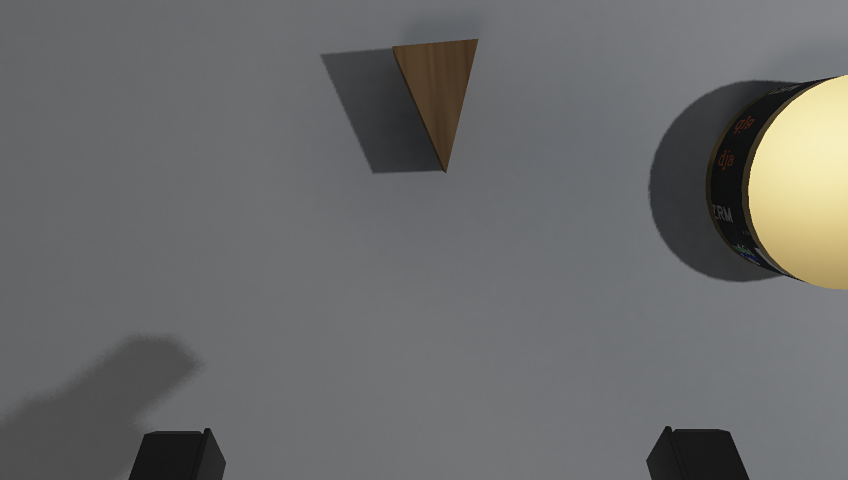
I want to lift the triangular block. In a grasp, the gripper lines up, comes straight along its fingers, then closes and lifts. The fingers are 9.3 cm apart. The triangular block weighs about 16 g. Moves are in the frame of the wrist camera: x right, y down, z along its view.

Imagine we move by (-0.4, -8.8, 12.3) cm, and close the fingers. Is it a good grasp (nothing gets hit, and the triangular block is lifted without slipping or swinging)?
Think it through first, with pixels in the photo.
Open fingertips: (311, 135) and (531, 135)
Their height above the table: 1.3 cm
Way in: clear.
The fingers overlap it by 2.4 cm from their tips.
Width at the pads: 1.3 cm
Once gripped, the pads press on it about 20° from head-on.
Weight: about 16 g
Center of mass: (437, 91)
The pads can hold that.
Answer: Yes

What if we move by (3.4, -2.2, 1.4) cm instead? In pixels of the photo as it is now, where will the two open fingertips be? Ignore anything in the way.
(385, 331) and (776, 331)

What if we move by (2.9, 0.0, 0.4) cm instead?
(358, 439) and (779, 437)
